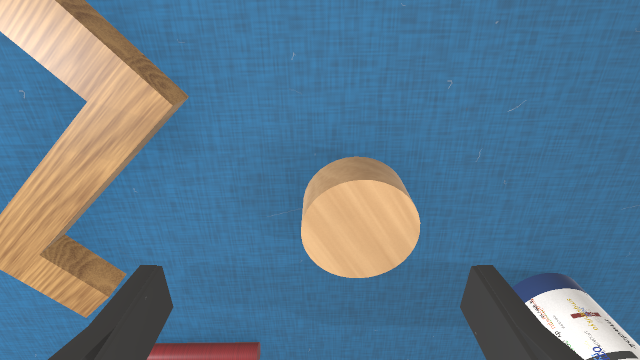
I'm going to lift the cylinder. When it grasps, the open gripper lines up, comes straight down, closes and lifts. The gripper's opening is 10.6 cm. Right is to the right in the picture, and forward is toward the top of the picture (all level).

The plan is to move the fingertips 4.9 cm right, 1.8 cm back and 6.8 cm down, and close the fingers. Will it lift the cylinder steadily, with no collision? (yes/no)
no

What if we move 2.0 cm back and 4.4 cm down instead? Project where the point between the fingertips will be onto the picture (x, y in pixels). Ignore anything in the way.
(317, 250)

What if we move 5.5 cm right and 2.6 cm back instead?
(457, 334)
